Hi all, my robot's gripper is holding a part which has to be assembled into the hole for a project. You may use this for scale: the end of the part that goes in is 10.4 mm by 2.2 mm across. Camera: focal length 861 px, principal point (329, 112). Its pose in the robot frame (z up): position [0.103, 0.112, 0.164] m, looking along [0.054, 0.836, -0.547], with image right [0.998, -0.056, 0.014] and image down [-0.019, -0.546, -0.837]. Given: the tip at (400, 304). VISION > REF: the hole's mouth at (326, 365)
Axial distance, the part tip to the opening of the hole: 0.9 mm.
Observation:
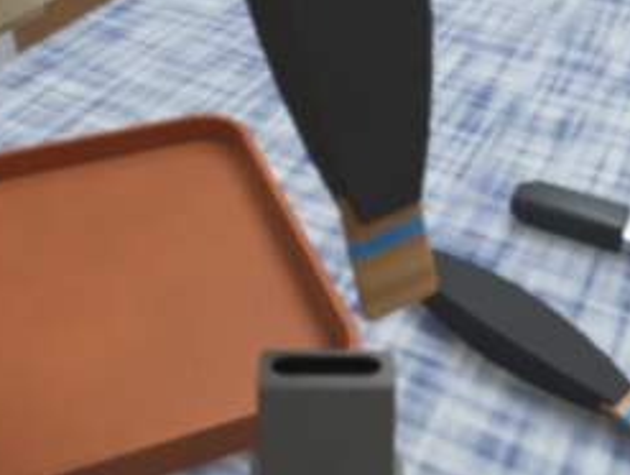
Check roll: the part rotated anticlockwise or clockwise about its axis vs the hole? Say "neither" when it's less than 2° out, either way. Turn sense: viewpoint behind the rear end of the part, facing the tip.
Anticlockwise
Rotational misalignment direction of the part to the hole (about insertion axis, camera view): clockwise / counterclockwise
counterclockwise
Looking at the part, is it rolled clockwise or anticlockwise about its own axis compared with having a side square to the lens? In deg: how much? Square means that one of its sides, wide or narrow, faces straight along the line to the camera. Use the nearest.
29° anticlockwise
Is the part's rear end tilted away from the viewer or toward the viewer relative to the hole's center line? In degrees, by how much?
2° away
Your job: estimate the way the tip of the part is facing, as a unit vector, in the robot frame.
[0.20, -0.30, -0.93]
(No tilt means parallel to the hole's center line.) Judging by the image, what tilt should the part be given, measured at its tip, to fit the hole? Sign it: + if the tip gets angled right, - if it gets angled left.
-12°
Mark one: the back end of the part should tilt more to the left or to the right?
right
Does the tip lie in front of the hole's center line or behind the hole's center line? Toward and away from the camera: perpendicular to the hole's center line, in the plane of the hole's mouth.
Behind
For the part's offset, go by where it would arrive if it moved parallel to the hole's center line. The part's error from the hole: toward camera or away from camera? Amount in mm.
Away from camera, 11.0 mm.
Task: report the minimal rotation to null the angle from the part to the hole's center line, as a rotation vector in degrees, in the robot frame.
[3, 11, -3]
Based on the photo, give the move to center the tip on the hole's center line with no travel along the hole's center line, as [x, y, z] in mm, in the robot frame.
[-9.2, -9.8, 2.5]
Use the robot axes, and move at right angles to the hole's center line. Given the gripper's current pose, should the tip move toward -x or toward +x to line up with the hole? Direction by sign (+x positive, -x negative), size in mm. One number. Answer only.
-9.2
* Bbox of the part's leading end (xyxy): [361, 285, 438, 324]
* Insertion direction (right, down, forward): [0.00, 0.95, 0.32]
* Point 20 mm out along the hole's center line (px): (326, 190)
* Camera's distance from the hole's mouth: 9.4 cm
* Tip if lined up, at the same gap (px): (326, 358)
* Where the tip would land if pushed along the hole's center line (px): (400, 311)
